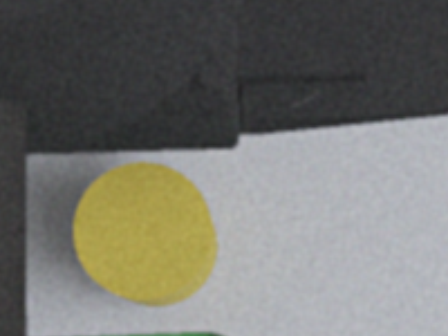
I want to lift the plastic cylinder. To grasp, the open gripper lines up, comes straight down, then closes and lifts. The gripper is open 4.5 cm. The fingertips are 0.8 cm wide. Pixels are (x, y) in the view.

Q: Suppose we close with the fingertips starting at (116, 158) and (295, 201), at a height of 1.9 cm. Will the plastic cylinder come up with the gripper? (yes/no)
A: no
